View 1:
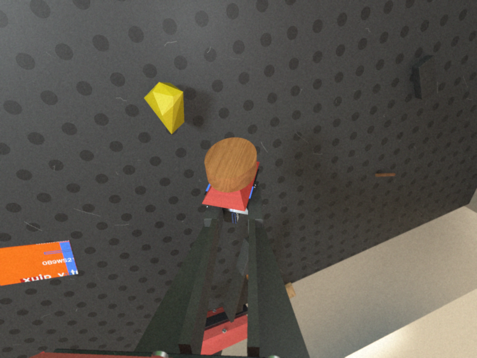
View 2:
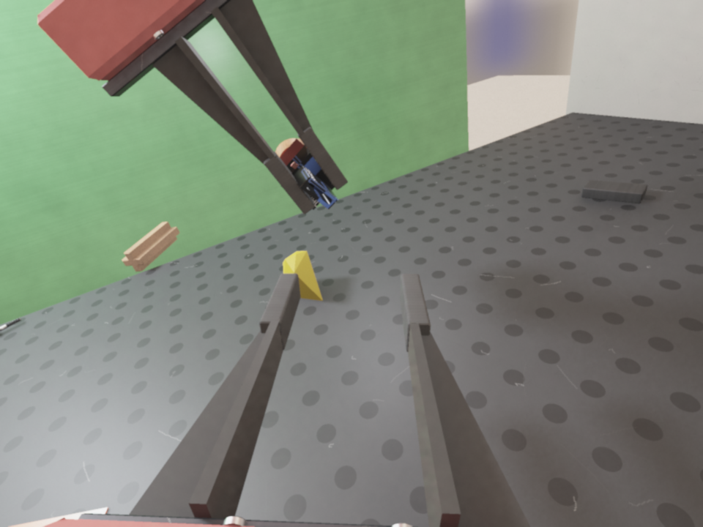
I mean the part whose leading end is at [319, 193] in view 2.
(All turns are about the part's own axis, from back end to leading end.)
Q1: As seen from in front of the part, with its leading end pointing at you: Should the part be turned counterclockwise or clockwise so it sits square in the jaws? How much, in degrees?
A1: clockwise, 12°
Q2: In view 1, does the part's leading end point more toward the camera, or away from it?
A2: away
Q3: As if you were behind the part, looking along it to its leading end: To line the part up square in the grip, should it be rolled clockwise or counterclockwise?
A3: counterclockwise
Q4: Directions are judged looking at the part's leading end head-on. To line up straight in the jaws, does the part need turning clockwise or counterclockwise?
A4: clockwise
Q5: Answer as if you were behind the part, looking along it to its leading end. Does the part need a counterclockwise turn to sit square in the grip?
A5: yes
